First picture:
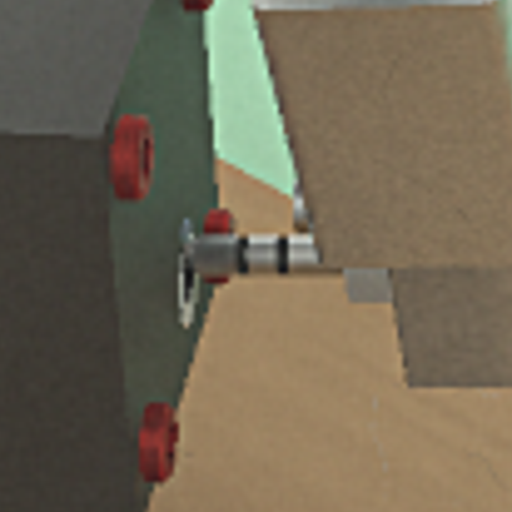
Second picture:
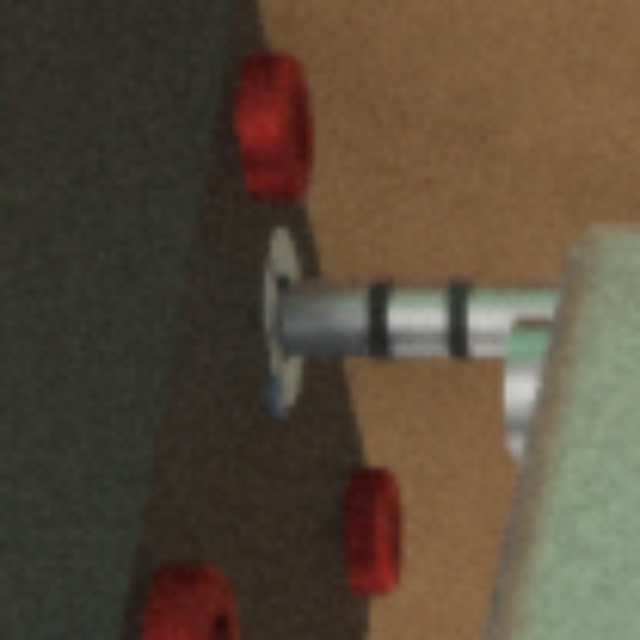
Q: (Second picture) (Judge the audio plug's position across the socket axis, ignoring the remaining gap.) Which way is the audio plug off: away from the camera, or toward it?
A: toward
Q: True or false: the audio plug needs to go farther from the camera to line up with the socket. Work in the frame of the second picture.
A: True
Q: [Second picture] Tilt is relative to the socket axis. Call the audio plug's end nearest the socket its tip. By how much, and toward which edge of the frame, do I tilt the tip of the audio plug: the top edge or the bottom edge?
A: 2.9° toward the bottom edge
